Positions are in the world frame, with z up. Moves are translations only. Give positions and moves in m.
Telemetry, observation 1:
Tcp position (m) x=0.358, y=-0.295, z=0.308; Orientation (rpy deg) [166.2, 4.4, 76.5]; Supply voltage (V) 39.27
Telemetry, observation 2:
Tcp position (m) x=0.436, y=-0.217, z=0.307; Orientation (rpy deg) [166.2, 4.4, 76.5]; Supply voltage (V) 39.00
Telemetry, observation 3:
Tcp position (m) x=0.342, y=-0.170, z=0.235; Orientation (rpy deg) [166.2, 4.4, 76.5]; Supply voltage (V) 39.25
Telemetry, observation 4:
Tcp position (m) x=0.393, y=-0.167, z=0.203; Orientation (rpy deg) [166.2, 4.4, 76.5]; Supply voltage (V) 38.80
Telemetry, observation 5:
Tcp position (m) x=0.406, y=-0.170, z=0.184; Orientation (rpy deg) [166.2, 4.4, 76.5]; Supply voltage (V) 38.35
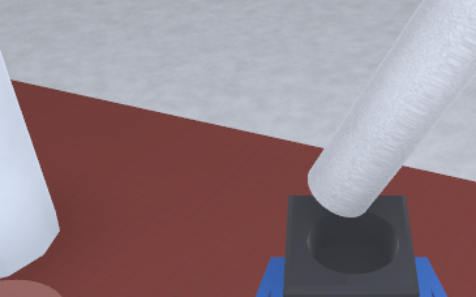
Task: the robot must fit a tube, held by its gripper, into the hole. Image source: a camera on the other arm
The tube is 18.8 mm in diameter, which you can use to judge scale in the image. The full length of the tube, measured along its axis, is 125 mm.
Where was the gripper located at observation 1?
x=0.358, y=-0.295, z=0.308
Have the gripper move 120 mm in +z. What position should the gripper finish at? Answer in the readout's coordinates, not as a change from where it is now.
x=0.406, y=-0.170, z=0.304
